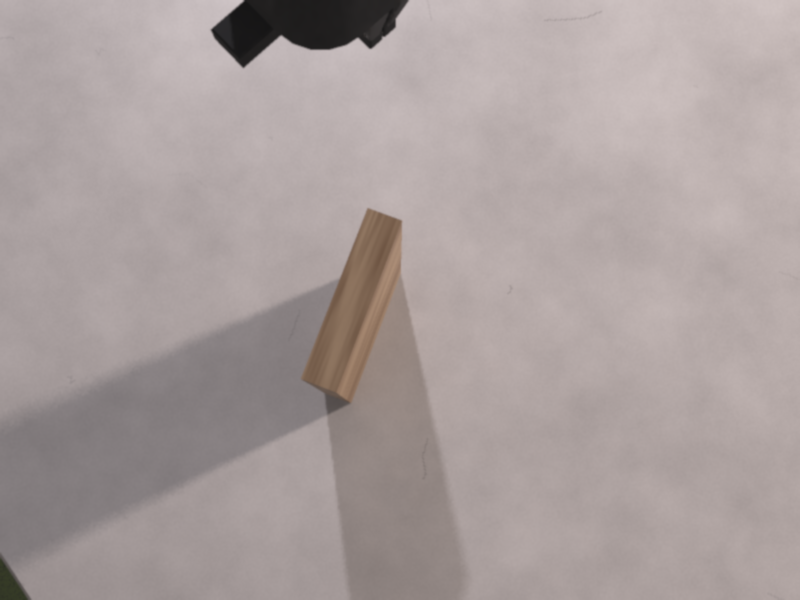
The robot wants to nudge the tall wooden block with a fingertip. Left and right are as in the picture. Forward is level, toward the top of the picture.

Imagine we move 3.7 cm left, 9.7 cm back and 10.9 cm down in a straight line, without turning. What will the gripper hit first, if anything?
The tall wooden block
